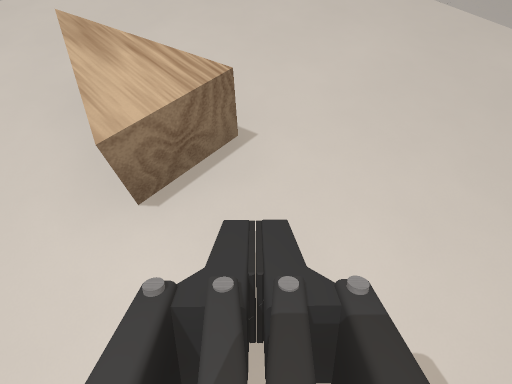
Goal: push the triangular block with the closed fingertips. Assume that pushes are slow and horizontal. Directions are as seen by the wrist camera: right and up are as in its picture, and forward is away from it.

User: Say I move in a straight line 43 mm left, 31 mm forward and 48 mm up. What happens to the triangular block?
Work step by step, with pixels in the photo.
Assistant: The push goes from [255, 248] to [165, 134].
In the photo, it goes mostly up.
The center of mass is at [140, 101].
The push's line passes through the center of mass.
Pushing up, through the center of mass, slides it with almost no turn.
Answer: It slides along with almost no turn.

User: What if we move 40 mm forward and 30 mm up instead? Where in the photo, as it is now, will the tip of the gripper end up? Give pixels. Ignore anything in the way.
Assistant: [255, 172]
